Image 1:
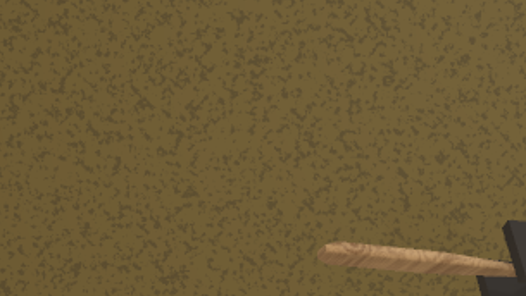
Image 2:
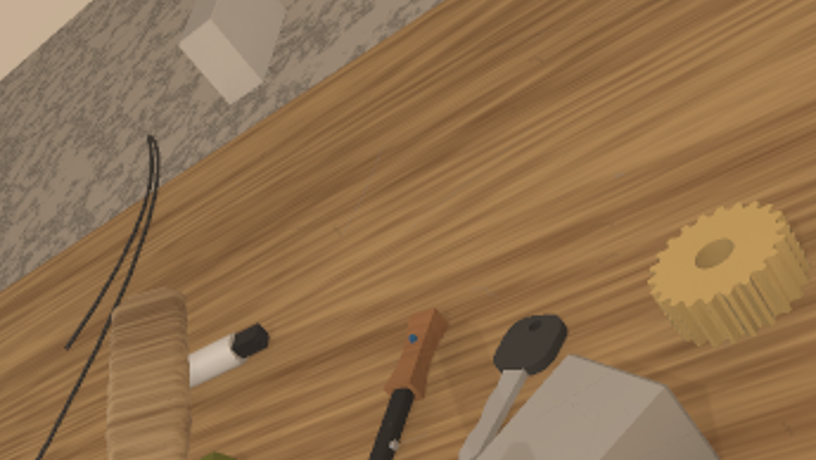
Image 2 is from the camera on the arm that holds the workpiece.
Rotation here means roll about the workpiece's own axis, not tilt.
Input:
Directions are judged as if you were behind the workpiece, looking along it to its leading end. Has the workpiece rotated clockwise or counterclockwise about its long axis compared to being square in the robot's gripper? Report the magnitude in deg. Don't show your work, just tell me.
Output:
18° counterclockwise
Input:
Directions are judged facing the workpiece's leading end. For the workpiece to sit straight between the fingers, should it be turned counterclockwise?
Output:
Yes
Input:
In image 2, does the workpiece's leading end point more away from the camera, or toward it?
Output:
Away
